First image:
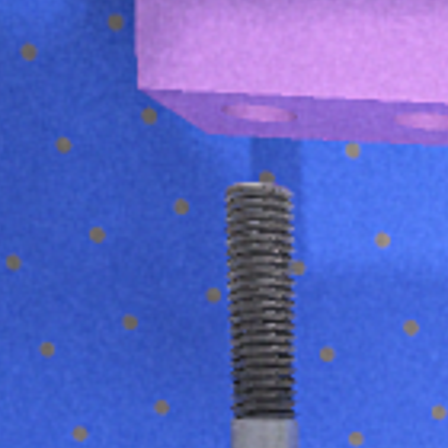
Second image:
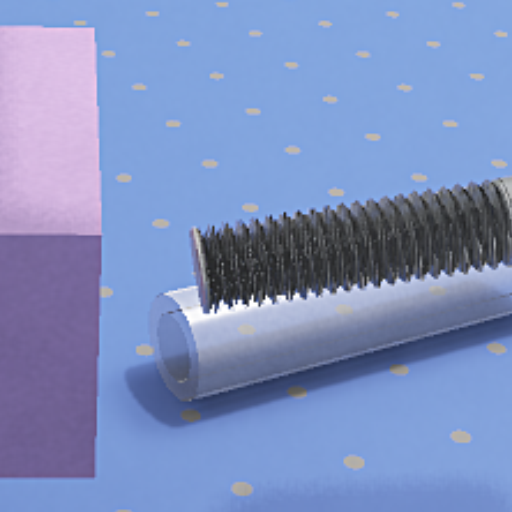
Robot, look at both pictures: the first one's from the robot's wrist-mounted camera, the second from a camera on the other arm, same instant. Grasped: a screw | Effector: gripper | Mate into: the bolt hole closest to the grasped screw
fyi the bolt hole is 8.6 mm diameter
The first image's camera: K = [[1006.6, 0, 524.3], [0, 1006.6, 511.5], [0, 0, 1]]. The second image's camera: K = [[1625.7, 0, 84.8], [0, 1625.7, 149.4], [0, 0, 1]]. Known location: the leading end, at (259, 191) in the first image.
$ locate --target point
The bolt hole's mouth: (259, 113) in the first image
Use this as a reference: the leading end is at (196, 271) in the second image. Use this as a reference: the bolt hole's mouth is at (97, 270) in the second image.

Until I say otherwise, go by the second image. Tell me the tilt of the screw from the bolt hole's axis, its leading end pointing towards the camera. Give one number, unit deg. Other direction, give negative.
-2
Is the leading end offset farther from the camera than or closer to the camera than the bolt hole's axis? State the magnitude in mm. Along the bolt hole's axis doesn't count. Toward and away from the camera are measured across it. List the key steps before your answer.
The second image: leading end at (196, 271), bolt hole at (97, 270)
The first image: leading end at (259, 191), bolt hole at (259, 113)
Let g be the gap along the axis, d the offset away from the second image's camera, and s the offset downward in the second image
s ≈ 0.0 mm
In the second image it looks 8.6 mm out along the axis: 1.0 g - 0.03 d = 8.6
In the first image it looks 0.0 mm across the axis (right is positive): 0.95 d - 0.3 s = 0.0
Solving: g = 8.6 mm, d = 0.0 mm
Answer: 0.0 mm
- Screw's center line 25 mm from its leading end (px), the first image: (264, 406)
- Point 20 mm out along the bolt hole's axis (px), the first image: (259, 291)
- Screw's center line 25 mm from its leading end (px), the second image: (480, 225)
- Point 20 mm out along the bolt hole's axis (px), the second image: (326, 272)
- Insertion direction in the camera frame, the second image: [-1.00, -0.01, -0.02]
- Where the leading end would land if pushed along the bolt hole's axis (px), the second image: (97, 270)
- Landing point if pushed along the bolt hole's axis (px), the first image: (259, 113)
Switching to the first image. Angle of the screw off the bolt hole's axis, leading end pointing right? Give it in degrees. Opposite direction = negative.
-1
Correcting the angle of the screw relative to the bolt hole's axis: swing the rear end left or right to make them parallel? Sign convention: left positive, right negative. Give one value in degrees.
1
